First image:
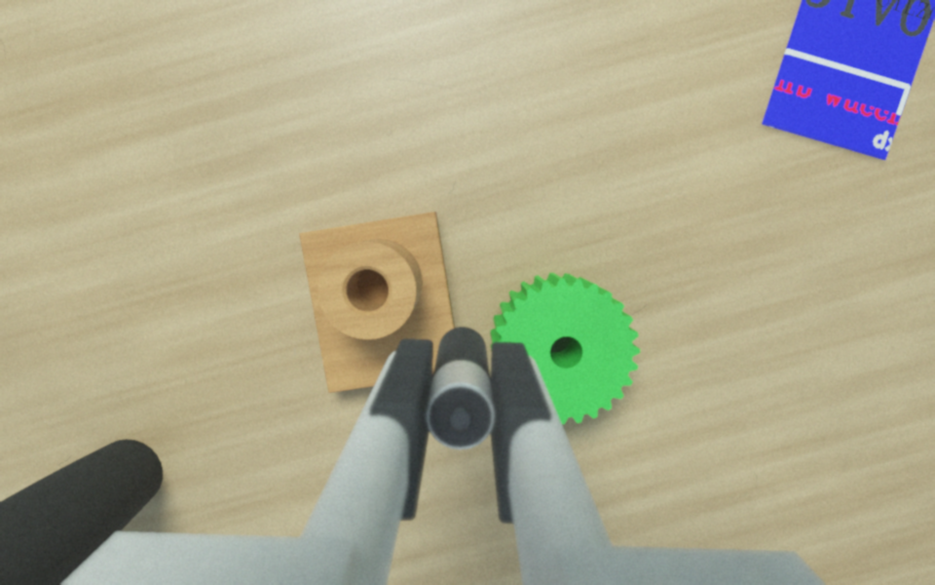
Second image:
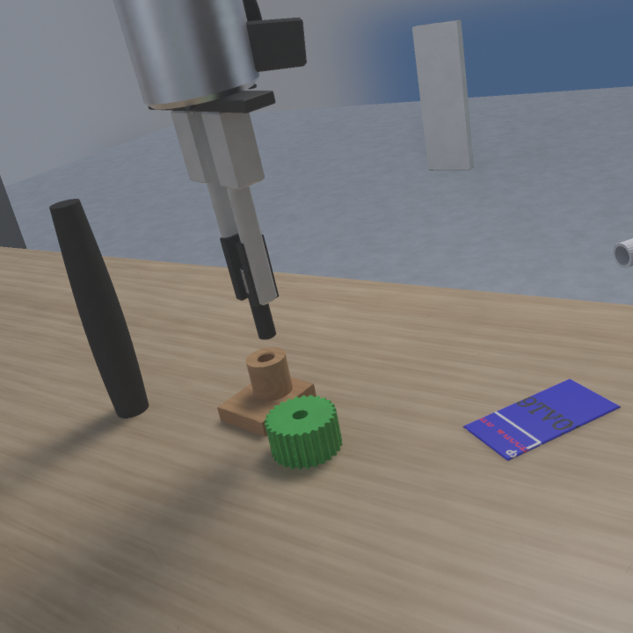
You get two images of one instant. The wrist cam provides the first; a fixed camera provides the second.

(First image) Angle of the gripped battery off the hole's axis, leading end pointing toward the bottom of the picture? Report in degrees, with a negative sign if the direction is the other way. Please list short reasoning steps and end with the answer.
Leading end at (462, 349)
30 mm back along its center line: (461, 390)
If it were straight, that would be at (461, 384)
The difference has a component of 6.0 px toward the bottom of the picture
At about 5.69 px/mm, that's 6.0 / 5.69 = 1.1 mm
Its tail end leans asin(1.1 / 30) = 2° that way, so its leading end points toward the top of the picture
Answer: -2
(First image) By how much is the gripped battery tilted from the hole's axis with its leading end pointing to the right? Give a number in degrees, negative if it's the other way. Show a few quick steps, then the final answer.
Leading end at (462, 349)
30 mm back along its center line: (461, 390)
If it were straight, that would be at (461, 384)
The difference has a component of 0.1 px to the right
At about 5.81 px/mm, that's 0.1 / 5.81 = 0.0 mm
Its tail end leans asin(0.0 / 30) = 0° that way
Answer: 0
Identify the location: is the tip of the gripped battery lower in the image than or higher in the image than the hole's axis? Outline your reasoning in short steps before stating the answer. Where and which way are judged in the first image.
Leading end at (462, 349), hole at (366, 290)
Gap along the axis ≈ 26.3 mm
Pushed straight in, it lands at (463, 329)
Its miss has a component of 39.0 px toward the bottom of the picture
Scale that way ≈ 3.86 px/mm
Offset = 39.0 / 3.86 = 10.1 mm
Answer: Lower
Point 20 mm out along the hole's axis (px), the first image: (353, 300)
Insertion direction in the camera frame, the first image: [0.00, -0.11, 0.99]
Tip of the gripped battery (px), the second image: (267, 335)
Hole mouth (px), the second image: (265, 357)
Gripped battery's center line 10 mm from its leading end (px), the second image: (263, 320)
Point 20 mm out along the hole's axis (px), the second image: (258, 328)
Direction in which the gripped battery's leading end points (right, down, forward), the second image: [0.20, 0.88, 0.43]
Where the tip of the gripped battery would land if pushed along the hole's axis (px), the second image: (276, 374)
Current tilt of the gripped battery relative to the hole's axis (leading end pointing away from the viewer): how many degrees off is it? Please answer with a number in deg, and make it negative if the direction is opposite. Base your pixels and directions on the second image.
1
